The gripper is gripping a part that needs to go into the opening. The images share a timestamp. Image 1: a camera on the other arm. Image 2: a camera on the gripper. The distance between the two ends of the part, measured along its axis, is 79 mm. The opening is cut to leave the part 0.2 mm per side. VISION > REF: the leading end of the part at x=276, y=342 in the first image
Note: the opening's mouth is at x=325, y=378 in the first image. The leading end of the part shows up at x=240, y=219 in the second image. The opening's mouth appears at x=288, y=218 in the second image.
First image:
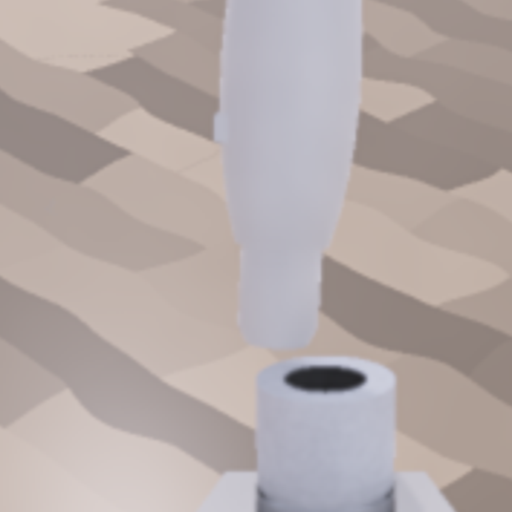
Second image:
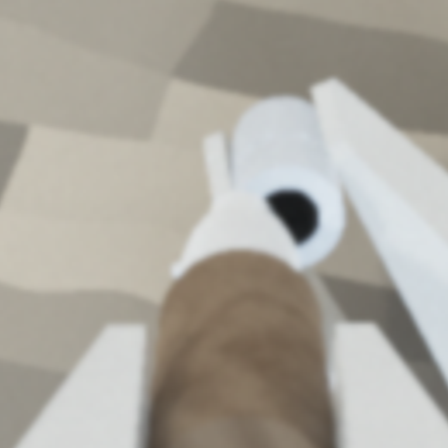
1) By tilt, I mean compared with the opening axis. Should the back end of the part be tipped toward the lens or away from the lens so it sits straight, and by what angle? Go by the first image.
Toward the lens, 7°
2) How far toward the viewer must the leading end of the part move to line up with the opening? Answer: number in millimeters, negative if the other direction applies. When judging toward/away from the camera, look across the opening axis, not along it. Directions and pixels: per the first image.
3.3
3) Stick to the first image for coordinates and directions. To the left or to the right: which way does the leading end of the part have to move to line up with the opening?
right
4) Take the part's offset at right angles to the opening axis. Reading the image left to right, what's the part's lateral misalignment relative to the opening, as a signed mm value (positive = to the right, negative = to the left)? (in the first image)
-4.4 mm
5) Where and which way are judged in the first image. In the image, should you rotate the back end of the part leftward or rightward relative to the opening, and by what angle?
Leftward, 4°
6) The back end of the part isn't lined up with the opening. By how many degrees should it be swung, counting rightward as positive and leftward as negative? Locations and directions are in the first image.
-4°
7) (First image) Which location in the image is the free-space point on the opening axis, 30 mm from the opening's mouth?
x=325, y=38
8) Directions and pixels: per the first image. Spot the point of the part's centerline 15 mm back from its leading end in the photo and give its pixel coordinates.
x=285, y=177
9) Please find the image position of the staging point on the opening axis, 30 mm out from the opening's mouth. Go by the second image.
x=295, y=336
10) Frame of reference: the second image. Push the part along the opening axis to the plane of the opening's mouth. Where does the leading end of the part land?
x=240, y=210
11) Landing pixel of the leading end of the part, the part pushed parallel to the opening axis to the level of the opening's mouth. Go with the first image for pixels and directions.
x=276, y=366
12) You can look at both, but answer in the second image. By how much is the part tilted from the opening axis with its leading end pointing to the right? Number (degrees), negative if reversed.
0
